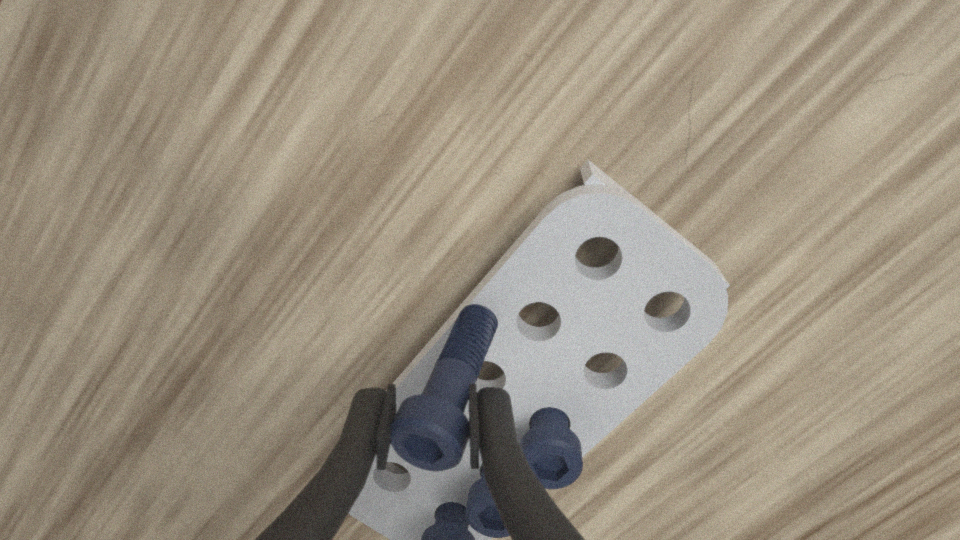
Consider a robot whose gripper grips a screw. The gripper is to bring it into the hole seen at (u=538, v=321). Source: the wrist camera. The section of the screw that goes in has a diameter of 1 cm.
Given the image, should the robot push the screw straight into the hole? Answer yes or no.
No. Tilt the screw's tail end 10.4 degrees right and 14.2 degrees towards the camera, pivoting on its leading end. Shift the screw 14.6 mm right and 1.0 mm away from the camera. Then guide it straight in.
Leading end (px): [479, 318]
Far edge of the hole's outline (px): [536, 341]
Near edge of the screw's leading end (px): [478, 303]
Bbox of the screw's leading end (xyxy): [460, 303, 498, 333]
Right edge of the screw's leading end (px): [498, 323]
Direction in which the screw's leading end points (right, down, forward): [0.27, -0.58, 0.76]
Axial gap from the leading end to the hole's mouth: 3.1 mm
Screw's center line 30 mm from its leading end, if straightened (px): [465, 389]
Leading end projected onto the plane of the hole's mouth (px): [480, 312]
